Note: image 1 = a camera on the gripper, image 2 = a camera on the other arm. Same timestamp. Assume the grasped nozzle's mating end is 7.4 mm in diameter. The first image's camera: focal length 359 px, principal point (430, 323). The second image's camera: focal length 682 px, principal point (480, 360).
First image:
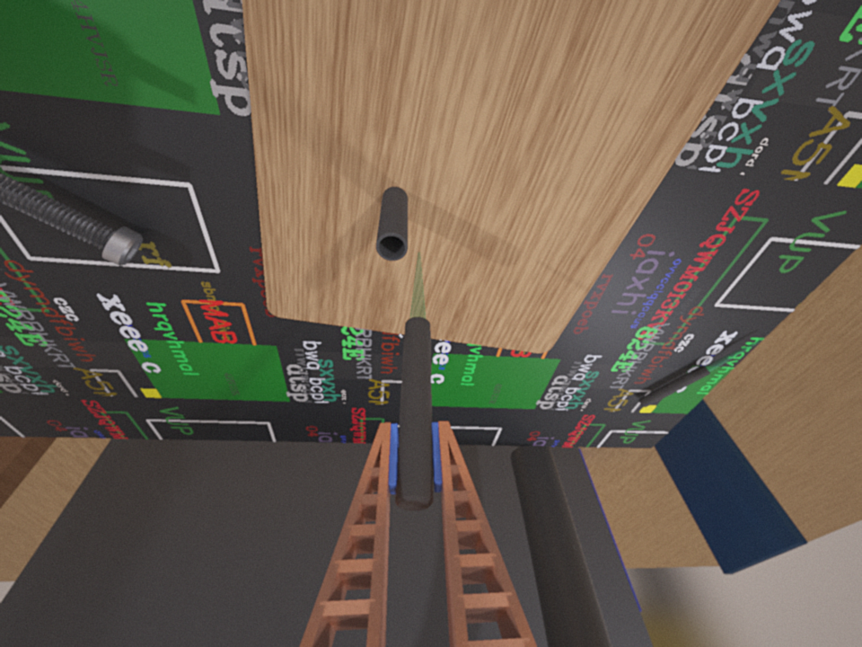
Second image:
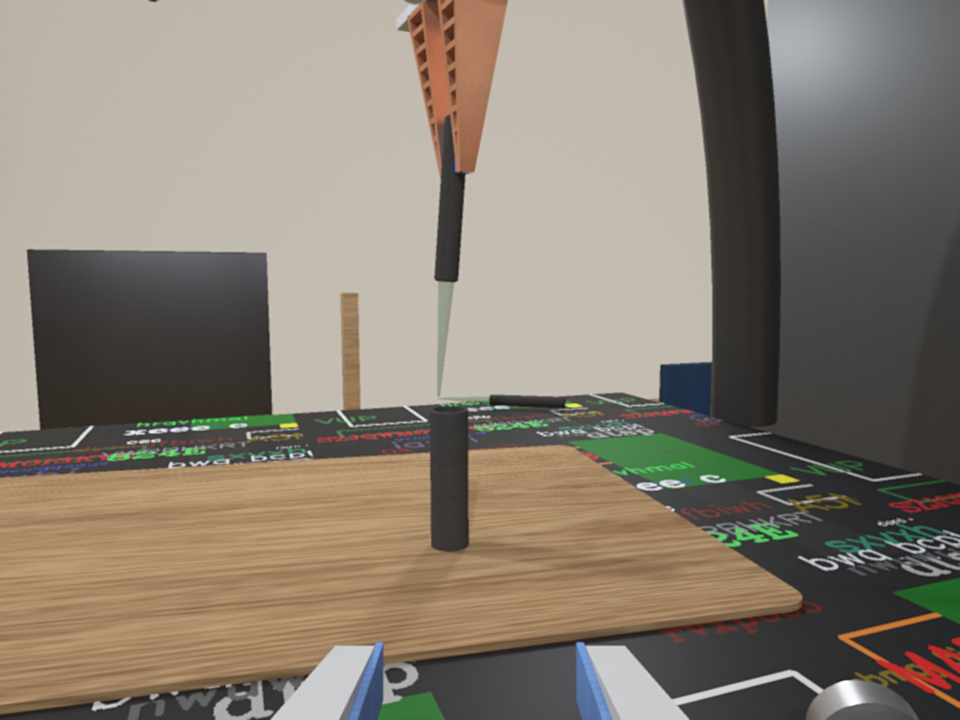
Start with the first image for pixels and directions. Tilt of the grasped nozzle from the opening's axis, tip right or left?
Right

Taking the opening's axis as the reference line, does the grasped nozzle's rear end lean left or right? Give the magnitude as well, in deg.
Left, 2°

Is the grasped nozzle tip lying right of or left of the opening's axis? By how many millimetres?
Right, 14.6 mm

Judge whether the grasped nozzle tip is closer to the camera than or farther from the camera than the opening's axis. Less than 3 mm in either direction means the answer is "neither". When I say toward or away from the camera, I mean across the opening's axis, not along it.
neither

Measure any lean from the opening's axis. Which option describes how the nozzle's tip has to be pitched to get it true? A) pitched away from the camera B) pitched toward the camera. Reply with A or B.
A

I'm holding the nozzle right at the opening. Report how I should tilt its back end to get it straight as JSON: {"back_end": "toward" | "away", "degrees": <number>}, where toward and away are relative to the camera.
{"back_end": "toward", "degrees": 4}

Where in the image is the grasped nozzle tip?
(419, 252)

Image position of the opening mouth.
(391, 247)

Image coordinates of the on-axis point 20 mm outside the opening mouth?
(390, 268)

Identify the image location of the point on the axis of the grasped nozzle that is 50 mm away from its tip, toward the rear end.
(417, 320)

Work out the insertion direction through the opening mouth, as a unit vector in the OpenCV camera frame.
[-0.05, -0.67, 0.74]

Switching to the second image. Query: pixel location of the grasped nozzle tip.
(438, 395)

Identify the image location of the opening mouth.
(449, 409)

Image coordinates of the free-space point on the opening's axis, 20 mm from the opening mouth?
(448, 364)

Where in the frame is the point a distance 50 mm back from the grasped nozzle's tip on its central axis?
(445, 287)

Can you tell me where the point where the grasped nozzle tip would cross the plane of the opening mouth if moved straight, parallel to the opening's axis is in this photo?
(438, 403)

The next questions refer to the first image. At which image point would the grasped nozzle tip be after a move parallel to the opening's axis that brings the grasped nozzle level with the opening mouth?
(419, 249)

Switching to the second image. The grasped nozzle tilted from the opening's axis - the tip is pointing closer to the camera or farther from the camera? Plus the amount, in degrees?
0°
